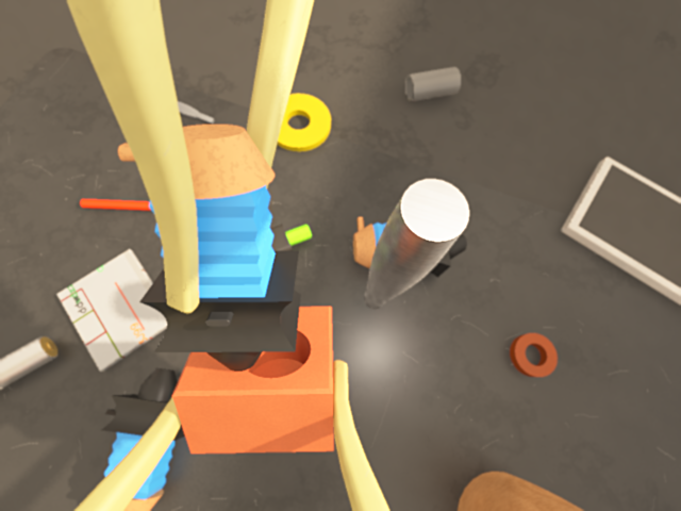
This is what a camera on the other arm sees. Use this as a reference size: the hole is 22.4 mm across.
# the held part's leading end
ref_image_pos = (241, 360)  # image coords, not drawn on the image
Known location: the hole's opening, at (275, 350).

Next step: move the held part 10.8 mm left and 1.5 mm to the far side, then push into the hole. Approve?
Not yet. That move goes the wrong way. Shift the held part 10.8 mm right and 1.5 mm to the far side. Then guide it straight in.

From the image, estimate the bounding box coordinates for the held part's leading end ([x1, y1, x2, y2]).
[225, 349, 256, 371]

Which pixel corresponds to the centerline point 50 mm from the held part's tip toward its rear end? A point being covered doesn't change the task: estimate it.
(218, 208)

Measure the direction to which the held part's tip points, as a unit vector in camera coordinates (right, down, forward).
[0.00, 0.87, 0.48]

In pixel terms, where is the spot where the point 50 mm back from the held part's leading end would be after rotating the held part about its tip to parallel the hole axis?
(214, 210)

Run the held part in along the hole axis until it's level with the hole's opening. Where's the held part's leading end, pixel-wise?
(241, 360)
